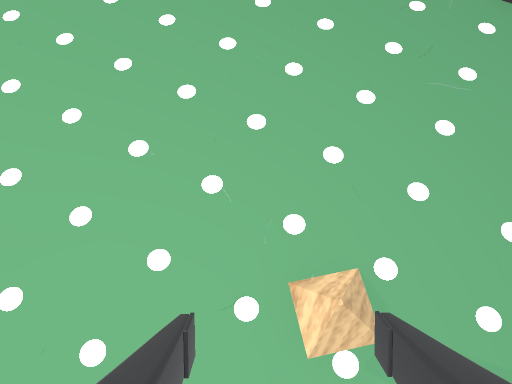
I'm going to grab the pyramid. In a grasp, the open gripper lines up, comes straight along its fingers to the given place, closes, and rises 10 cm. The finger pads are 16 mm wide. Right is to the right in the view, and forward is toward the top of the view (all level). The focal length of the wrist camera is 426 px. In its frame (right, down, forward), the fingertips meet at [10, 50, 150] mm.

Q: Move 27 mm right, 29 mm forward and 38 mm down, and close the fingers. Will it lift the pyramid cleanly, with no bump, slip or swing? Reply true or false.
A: false
